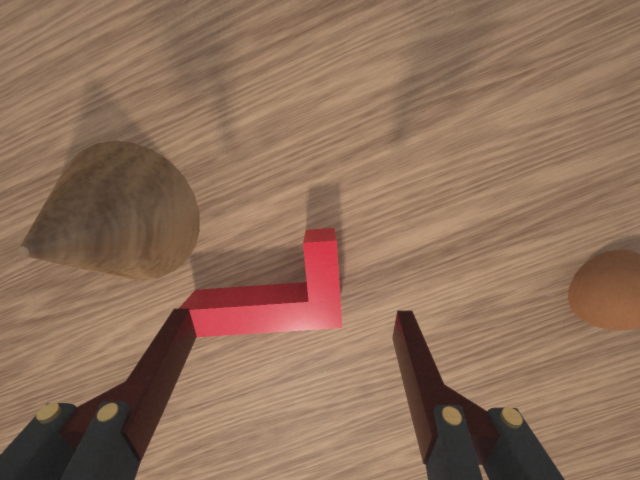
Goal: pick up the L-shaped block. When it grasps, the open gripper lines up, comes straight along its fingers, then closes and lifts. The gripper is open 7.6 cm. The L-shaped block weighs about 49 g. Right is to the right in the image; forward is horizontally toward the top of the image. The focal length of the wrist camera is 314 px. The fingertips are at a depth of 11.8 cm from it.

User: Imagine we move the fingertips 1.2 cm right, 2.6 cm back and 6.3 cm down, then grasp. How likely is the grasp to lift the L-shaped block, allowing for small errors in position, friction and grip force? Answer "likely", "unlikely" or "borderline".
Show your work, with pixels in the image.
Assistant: Open fingertips: (260, 305) and (388, 306)
Their height above the table: 1.0 cm
Way in: a finger hits the L-shaped block at (245, 334).
Answer: unlikely

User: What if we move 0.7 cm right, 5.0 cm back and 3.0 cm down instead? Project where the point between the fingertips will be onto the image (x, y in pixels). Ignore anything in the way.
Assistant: (314, 379)

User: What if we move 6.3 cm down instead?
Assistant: (303, 265)

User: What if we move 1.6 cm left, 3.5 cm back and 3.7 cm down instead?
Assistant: (271, 346)

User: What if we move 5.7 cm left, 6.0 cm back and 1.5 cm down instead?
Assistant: (180, 416)
